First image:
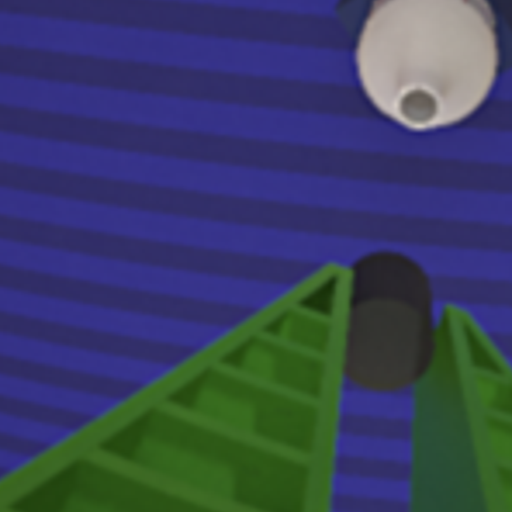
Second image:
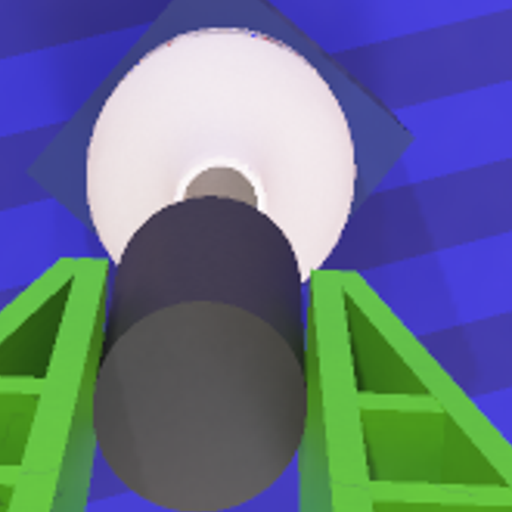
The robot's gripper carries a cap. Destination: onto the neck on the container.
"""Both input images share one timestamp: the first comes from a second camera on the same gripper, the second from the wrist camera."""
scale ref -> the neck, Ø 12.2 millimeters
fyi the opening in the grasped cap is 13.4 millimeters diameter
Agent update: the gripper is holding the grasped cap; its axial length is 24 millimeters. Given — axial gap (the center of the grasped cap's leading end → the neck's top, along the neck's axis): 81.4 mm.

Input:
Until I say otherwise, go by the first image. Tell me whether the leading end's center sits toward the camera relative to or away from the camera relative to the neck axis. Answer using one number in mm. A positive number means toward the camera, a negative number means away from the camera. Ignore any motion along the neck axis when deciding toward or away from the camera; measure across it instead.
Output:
-3.8
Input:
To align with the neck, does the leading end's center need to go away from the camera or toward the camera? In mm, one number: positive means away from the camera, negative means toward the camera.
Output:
-3.8
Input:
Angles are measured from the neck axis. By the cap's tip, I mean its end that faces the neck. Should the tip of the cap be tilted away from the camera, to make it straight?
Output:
No
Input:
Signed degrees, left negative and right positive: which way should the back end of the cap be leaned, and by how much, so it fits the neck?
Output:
-2°
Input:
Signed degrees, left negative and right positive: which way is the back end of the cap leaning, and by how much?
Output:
+2°
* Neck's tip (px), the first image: [418, 106]
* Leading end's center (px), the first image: [385, 292]
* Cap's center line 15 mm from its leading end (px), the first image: [384, 325]
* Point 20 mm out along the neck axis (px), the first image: [412, 138]
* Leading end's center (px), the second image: [208, 286]
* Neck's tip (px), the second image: [219, 205]
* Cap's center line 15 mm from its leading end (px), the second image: [203, 358]
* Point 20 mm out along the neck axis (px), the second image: [218, 228]
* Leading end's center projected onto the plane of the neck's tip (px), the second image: [215, 175]
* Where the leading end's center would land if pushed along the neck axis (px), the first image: [416, 120]
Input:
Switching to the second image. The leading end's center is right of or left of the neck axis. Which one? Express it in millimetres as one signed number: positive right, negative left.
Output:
-0.6
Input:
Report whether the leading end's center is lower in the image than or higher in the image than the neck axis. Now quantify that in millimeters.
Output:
Higher, 3.8 mm
